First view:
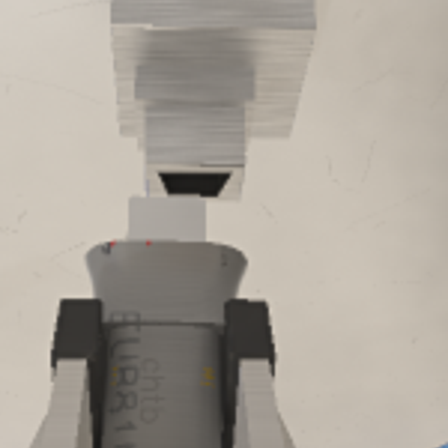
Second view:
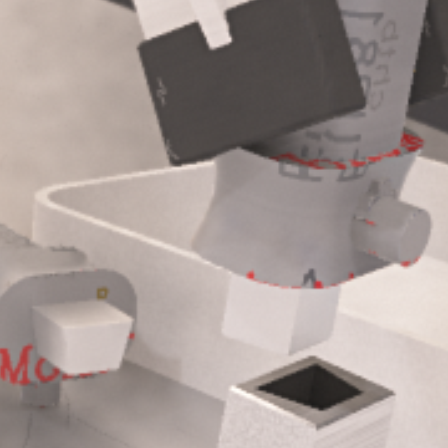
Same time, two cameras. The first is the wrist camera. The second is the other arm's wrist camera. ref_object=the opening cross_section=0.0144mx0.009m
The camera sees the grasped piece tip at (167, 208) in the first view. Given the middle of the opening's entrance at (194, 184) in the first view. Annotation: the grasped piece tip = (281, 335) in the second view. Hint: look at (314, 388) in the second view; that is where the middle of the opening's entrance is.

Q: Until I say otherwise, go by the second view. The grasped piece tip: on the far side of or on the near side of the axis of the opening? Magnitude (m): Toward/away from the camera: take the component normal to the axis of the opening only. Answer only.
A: 0.003 m to the near side

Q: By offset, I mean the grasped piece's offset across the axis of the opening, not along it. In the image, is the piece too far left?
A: Yes

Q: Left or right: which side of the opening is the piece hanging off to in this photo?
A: left
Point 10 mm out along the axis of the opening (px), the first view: (194, 230)
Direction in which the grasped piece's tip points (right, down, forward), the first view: [0.01, -0.95, 0.32]
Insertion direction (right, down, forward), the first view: [0.00, -0.95, 0.32]
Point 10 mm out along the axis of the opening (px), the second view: (328, 315)
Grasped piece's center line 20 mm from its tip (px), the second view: (309, 186)
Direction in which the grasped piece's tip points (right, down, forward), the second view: [-0.16, 0.96, 0.24]
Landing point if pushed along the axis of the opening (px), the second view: (271, 388)
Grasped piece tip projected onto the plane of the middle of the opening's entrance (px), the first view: (167, 175)

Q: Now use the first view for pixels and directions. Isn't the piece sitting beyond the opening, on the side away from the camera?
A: No

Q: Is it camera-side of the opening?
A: Yes.

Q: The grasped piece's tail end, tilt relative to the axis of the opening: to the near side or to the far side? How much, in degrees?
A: 0 degrees
